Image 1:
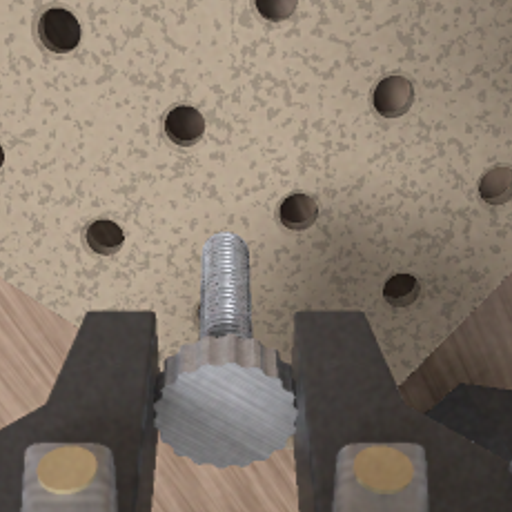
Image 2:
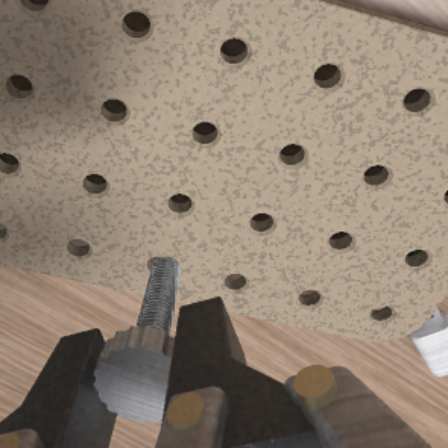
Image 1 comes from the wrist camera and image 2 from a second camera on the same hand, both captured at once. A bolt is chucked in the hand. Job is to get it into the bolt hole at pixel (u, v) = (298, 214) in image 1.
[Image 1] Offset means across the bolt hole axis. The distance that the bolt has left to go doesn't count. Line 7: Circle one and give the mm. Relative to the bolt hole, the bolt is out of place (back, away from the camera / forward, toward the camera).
Forward, toward the camera, 13.5 mm
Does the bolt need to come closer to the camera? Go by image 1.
No.
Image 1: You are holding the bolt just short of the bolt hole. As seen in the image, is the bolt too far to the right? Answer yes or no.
No
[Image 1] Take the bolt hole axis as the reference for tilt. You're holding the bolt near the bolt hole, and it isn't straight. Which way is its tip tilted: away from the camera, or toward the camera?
toward
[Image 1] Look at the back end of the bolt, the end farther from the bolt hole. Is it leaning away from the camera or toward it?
Away
